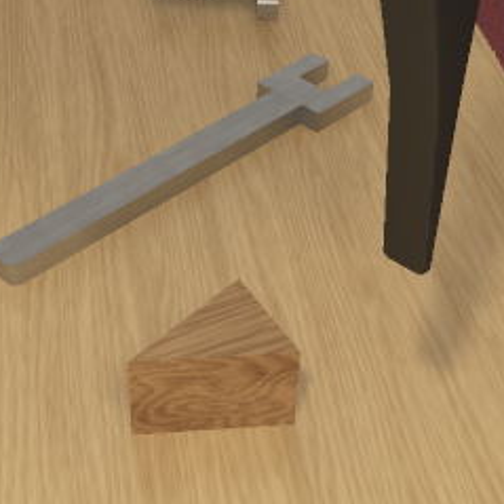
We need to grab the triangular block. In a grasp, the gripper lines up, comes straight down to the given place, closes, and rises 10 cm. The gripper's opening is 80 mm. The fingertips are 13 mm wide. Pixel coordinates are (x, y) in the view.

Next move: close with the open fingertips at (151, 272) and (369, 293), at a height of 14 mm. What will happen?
The fingers miss it, and close on air.
